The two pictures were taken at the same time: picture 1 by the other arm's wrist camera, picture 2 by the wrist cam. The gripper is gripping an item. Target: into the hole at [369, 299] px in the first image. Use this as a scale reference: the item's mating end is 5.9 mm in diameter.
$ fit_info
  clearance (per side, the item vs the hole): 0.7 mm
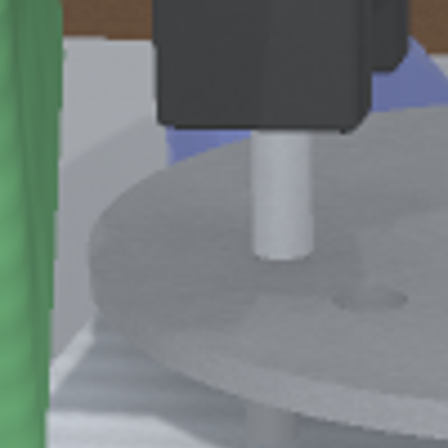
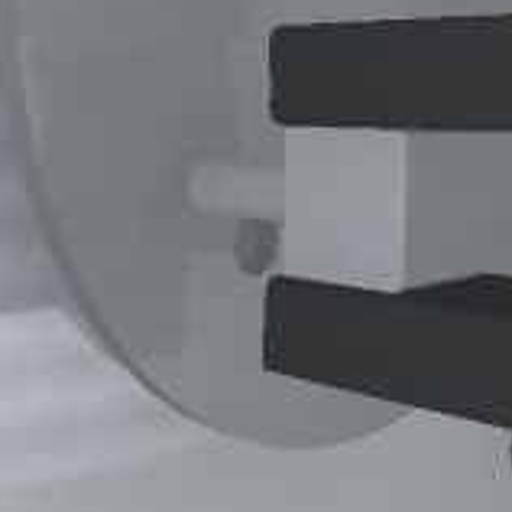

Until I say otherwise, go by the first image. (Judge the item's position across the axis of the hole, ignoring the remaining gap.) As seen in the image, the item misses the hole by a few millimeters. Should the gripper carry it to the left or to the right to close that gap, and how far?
To the right, 8.4 mm
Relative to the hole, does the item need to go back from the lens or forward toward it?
Forward toward the lens, 8.8 mm.
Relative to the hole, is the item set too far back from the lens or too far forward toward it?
Too far back from the lens, 8.8 mm.
